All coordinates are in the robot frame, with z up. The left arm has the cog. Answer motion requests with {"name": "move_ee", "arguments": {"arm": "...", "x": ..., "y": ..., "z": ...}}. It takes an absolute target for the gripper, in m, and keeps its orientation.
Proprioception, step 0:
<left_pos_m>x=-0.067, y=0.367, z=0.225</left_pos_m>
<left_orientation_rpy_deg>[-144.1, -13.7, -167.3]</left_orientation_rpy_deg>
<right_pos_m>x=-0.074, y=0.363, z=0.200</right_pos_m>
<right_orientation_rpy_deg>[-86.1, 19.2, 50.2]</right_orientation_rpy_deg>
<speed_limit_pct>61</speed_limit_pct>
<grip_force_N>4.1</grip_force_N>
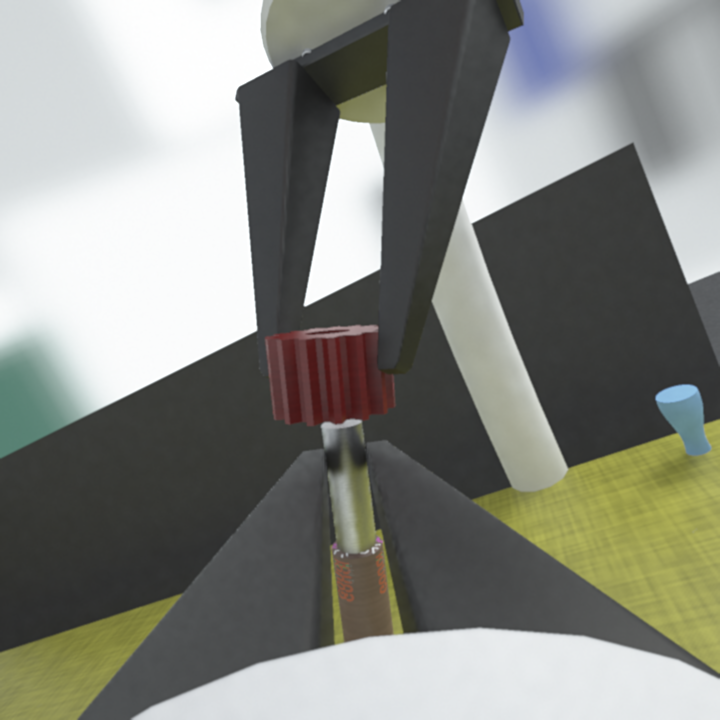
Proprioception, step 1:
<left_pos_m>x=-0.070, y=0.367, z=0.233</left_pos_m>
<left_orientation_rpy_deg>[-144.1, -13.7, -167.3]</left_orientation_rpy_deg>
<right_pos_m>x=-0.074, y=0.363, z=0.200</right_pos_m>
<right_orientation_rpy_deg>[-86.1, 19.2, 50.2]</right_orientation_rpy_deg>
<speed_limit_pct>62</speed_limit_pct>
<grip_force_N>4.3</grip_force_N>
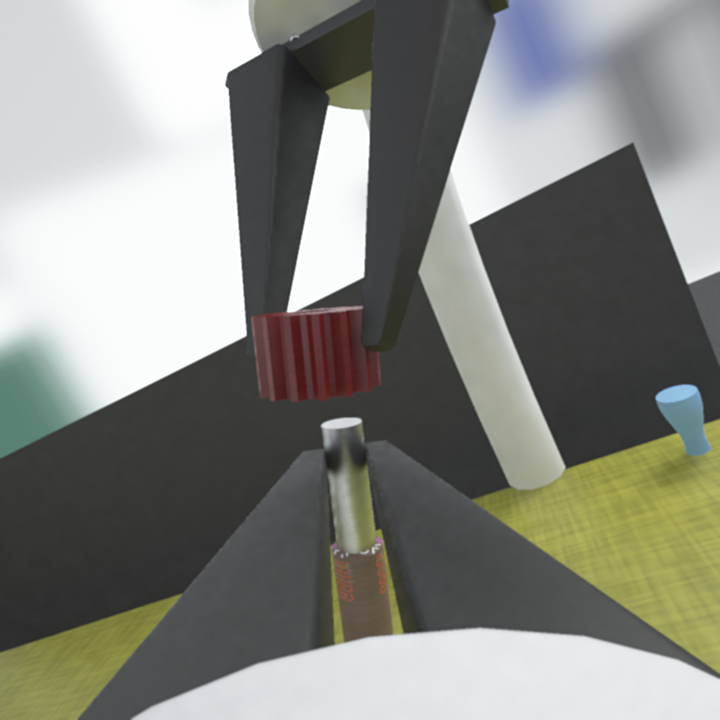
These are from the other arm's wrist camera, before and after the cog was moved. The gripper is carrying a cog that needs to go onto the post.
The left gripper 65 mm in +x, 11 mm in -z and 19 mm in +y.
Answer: {"name": "move_ee", "arguments": {"arm": "left", "x": -0.005, "y": 0.386, "z": 0.222}}
